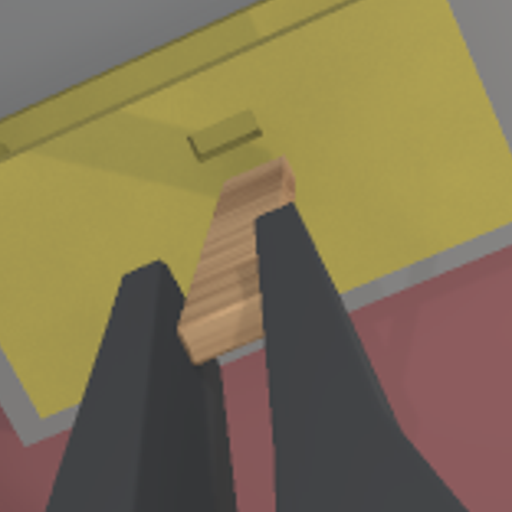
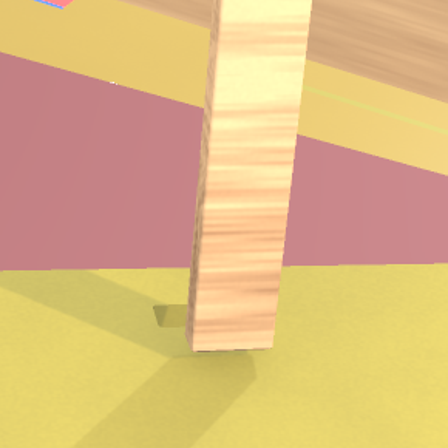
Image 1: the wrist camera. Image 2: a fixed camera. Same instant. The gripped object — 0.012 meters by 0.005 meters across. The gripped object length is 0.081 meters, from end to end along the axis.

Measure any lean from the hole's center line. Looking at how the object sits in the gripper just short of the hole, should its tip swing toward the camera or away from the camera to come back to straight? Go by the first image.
Its tip should swing 6° toward the camera.

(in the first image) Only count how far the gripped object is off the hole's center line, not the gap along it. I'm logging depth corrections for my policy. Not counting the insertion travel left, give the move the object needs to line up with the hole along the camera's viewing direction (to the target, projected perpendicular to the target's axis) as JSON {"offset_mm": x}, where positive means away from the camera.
{"offset_mm": -7.8}

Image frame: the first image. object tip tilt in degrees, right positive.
3

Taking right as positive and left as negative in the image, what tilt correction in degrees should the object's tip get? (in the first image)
-3°

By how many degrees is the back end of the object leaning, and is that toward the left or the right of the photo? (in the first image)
3°, toward the left.

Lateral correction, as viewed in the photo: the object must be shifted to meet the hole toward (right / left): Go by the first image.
Left
